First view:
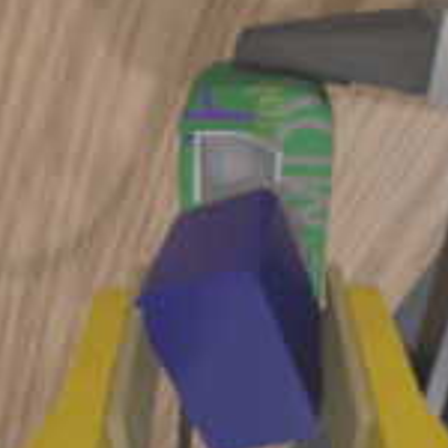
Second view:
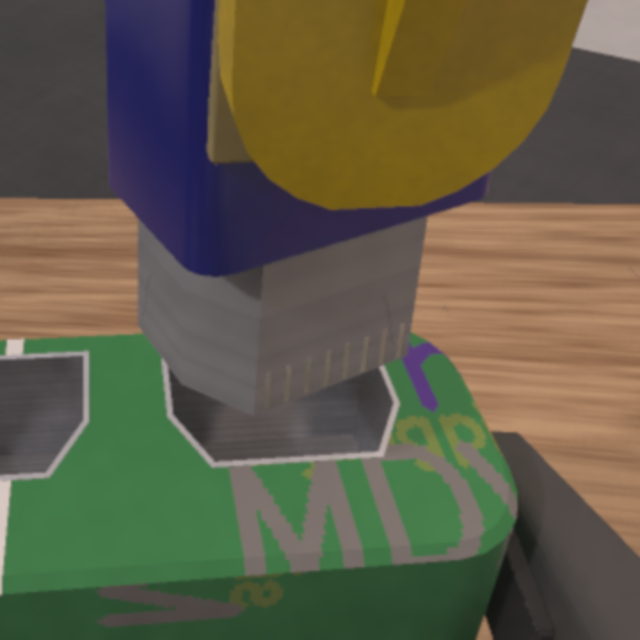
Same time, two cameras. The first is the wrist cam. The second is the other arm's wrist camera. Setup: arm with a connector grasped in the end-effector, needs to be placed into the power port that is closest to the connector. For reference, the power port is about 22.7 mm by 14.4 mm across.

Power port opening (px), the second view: (281, 397)
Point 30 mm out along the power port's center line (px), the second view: (311, 147)
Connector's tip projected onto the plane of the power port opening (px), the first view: (265, 202)
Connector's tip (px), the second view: (285, 337)
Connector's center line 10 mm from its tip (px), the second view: (292, 241)
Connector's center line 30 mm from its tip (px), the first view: (239, 330)
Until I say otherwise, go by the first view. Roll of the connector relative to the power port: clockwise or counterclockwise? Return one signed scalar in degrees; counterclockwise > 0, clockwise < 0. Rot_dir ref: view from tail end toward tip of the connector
22
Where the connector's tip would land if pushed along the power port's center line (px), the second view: (273, 442)
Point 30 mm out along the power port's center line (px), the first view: (227, 269)
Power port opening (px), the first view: (237, 191)
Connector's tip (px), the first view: (263, 234)
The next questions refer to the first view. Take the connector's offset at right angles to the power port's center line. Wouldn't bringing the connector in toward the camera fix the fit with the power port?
Yes
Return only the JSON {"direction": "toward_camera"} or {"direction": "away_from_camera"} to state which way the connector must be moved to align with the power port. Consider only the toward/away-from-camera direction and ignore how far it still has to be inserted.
{"direction": "toward_camera"}
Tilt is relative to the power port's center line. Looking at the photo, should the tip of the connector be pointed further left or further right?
It should be pointed further left.
